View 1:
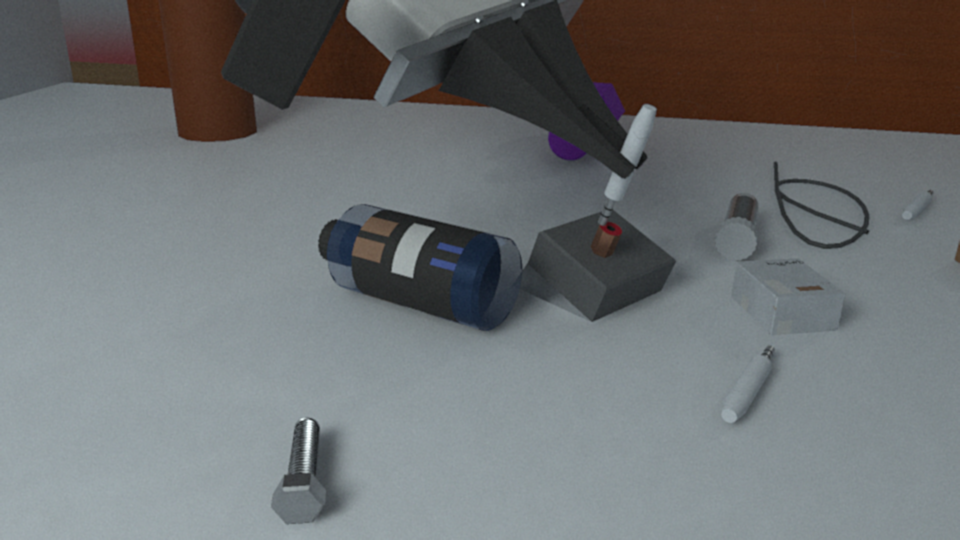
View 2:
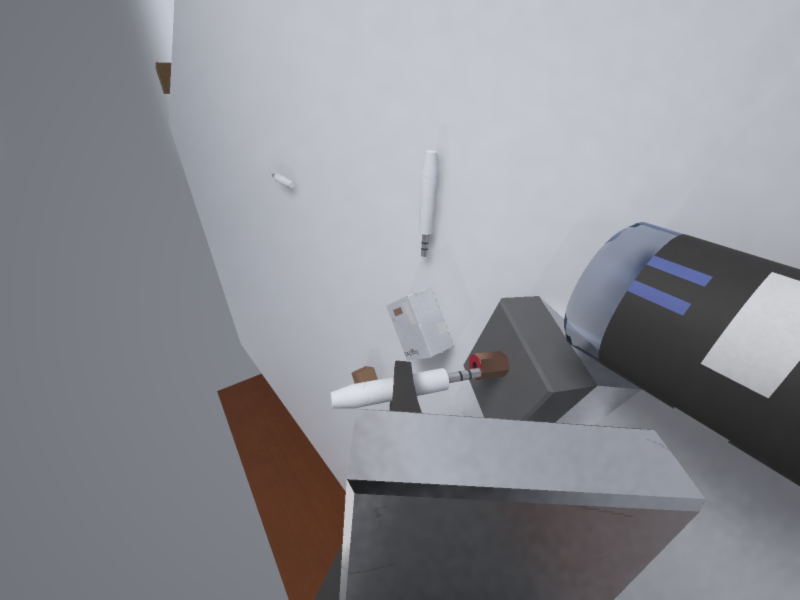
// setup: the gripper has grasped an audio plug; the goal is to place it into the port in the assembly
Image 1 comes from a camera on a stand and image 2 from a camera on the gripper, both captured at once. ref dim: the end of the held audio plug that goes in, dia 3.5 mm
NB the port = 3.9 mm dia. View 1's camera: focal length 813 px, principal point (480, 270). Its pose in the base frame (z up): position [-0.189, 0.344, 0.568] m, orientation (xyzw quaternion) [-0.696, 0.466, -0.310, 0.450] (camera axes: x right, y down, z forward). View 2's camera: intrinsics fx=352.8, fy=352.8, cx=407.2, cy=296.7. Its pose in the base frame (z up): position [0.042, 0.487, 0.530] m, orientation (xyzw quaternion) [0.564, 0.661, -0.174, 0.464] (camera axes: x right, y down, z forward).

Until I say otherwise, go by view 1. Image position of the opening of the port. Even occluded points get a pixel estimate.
(610, 228)

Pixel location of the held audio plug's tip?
(601, 224)

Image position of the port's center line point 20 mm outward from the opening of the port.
(628, 188)

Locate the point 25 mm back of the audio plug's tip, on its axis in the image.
(623, 172)

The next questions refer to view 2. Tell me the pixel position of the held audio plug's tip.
(479, 372)

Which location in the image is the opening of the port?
(474, 366)

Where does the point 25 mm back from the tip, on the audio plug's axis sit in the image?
(415, 384)

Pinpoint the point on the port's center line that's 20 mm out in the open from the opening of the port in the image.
(425, 372)

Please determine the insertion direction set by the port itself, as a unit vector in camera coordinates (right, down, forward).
[0.95, -0.04, 0.31]

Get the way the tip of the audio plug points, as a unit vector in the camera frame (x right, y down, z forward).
[0.95, -0.11, 0.29]

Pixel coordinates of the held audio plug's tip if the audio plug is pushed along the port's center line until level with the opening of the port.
(480, 372)

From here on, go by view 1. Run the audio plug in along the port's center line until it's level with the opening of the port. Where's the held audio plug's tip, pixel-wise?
(601, 224)

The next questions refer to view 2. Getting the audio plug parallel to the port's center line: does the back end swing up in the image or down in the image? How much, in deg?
3 degrees up

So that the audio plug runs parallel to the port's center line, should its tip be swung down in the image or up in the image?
down

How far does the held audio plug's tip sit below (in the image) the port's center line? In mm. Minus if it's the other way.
2

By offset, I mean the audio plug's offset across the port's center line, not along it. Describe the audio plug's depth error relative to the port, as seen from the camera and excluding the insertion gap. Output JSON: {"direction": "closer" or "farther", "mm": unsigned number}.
{"direction": "closer", "mm": 4}

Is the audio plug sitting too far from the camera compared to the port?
No

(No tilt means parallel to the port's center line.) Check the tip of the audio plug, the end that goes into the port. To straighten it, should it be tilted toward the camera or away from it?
Away from it
